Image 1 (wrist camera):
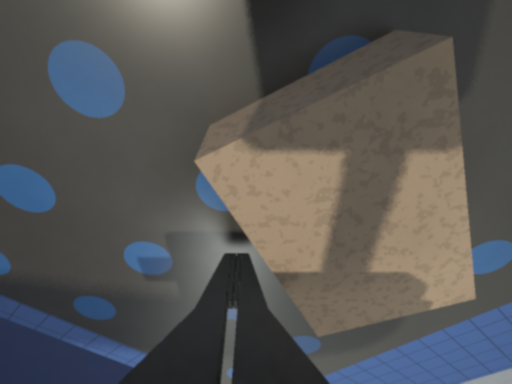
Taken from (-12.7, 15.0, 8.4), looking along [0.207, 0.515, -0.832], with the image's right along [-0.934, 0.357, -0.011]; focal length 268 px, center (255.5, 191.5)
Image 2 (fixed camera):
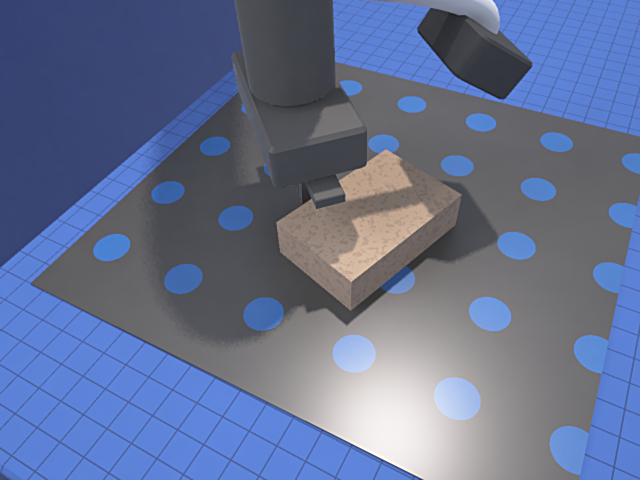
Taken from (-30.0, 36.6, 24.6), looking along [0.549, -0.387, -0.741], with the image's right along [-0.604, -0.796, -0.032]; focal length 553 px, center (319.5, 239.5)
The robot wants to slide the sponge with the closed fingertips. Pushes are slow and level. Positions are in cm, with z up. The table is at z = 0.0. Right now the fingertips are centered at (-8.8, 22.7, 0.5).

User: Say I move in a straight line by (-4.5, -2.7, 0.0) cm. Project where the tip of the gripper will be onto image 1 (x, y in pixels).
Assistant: (327, 171)

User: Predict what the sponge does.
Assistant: It slides, and turns clockwise by about 25° (seen from above).

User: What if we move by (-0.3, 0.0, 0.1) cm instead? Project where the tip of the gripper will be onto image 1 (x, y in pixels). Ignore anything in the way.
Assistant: (243, 256)

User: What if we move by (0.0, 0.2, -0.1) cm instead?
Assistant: (238, 257)

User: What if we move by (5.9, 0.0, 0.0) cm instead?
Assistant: (121, 287)
